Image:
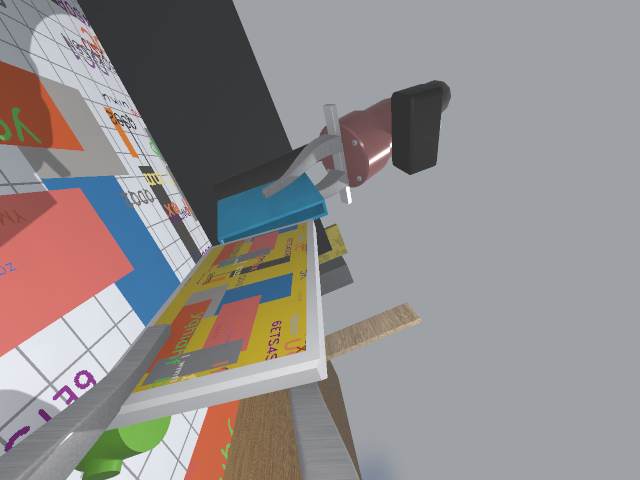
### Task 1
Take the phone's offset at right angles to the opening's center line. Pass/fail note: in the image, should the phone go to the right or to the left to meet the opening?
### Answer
To the right
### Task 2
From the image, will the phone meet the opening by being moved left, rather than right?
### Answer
No
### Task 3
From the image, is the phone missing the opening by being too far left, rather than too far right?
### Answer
Yes
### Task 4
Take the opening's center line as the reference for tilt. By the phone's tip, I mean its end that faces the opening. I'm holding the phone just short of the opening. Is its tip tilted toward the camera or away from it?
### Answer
Away from the camera.
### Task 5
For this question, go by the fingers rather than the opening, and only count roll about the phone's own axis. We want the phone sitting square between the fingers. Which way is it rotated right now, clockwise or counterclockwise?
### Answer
Right now it's rotated counterclockwise, by 15.4°.
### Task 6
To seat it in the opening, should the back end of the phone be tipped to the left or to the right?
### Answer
right
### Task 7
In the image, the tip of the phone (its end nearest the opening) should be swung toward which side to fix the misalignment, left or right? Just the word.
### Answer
left
